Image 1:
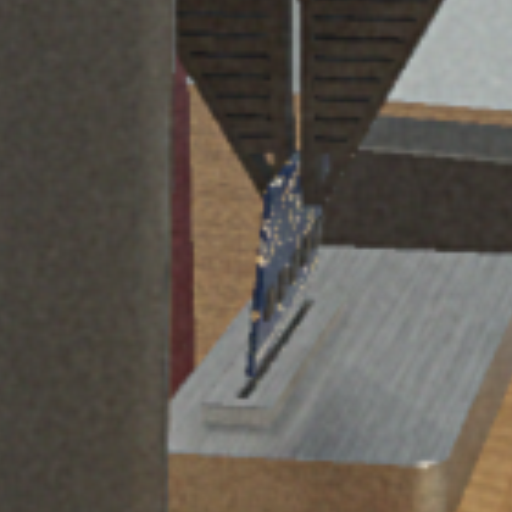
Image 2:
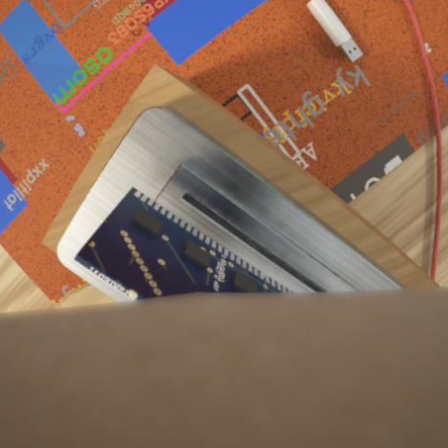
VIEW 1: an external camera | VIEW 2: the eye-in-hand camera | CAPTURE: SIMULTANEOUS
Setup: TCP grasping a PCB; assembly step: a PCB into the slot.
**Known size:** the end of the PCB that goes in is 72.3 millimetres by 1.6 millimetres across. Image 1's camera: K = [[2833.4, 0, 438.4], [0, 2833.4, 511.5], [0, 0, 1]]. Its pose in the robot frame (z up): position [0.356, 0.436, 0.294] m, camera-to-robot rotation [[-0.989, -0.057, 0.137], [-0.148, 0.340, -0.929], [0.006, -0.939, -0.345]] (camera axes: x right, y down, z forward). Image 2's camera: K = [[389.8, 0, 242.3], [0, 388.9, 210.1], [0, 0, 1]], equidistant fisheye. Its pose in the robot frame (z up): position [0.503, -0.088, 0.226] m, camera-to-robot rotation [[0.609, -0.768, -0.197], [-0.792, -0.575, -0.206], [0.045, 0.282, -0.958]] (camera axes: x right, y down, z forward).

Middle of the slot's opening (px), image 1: [277, 345]
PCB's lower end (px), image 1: [281, 326]
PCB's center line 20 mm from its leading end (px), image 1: [291, 233]
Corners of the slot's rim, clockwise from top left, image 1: [304, 300], [313, 300], [247, 396], [236, 395]
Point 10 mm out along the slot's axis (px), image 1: [276, 300]
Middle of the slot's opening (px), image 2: [282, 265]
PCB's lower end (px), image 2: [242, 262]
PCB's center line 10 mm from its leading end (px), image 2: [241, 281]
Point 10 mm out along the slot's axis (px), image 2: [287, 280]
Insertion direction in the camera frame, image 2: [-0.04, -0.28, 0.96]
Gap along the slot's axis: 8.3 mm
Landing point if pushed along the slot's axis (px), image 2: [241, 250]
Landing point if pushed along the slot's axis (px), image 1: [282, 364]
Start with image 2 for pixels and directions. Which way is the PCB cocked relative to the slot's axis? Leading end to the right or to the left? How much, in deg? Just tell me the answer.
5 degrees right
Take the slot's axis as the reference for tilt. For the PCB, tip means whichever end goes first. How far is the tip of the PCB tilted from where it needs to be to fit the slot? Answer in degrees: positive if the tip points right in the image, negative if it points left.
+5°
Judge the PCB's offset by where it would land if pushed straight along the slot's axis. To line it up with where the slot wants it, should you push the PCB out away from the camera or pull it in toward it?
Push out
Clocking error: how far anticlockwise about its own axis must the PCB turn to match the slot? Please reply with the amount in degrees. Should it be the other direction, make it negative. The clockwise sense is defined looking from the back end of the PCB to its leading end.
-1
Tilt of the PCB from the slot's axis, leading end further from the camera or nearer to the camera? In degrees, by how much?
5 degrees nearer
